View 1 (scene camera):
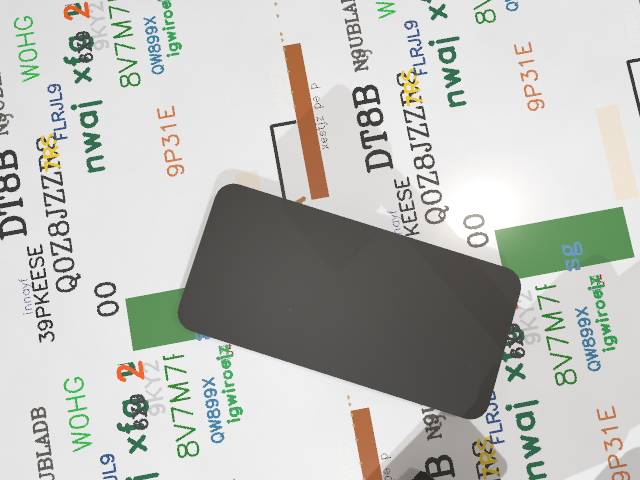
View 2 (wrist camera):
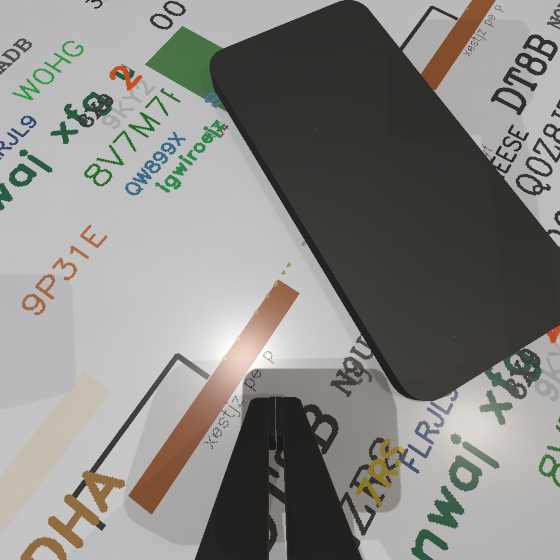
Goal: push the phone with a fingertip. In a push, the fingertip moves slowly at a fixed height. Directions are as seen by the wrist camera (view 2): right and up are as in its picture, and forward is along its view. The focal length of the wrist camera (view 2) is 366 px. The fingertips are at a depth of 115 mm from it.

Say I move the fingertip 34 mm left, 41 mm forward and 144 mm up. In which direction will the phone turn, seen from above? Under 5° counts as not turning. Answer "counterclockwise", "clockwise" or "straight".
straight

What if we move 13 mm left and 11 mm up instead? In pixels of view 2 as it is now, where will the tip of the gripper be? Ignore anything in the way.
(235, 368)
